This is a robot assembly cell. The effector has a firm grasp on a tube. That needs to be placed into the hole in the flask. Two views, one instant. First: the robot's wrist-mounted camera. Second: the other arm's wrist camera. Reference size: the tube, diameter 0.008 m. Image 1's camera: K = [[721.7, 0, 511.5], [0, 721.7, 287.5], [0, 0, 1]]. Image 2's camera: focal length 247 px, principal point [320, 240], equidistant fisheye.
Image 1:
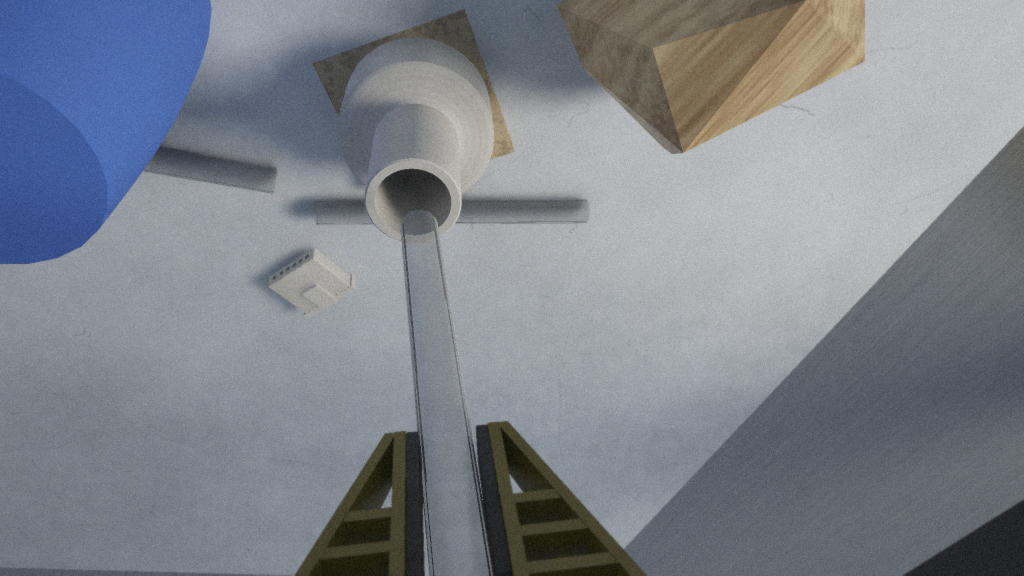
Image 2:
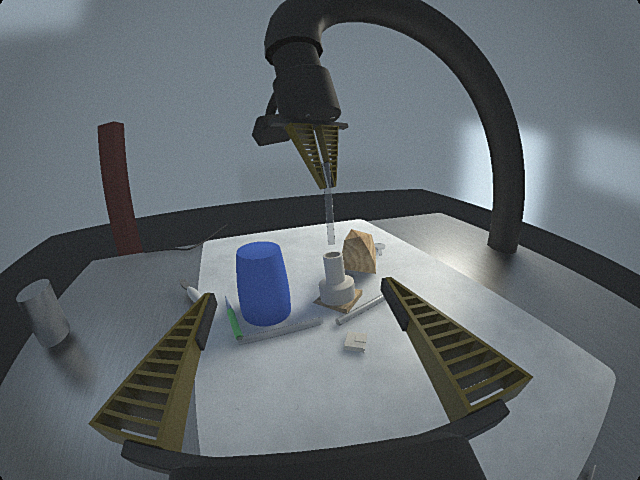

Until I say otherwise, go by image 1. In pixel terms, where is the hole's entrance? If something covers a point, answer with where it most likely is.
[413, 203]

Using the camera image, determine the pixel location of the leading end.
[418, 226]

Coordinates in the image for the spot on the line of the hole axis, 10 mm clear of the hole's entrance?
[412, 226]

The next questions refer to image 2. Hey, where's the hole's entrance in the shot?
[332, 254]

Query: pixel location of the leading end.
[331, 243]

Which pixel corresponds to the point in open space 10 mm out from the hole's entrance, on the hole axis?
[331, 246]

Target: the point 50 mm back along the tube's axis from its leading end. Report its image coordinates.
[328, 198]

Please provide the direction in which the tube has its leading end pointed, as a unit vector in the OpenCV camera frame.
[0.08, 0.97, 0.24]

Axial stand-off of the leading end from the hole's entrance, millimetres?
11.9 mm

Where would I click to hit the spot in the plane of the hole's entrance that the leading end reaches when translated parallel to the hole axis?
[332, 254]

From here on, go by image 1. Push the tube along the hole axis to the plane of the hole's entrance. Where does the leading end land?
[420, 198]

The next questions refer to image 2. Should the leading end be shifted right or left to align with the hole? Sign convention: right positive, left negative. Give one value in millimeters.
-0.5

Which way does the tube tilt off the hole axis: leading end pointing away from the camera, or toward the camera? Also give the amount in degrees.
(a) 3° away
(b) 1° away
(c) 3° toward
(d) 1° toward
c

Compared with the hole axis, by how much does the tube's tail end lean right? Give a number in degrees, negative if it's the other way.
4

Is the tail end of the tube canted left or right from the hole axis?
Right

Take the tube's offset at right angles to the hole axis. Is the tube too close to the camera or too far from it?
Too far

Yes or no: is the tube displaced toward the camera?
No

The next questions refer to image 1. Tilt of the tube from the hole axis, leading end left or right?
Left

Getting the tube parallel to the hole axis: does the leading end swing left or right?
Right
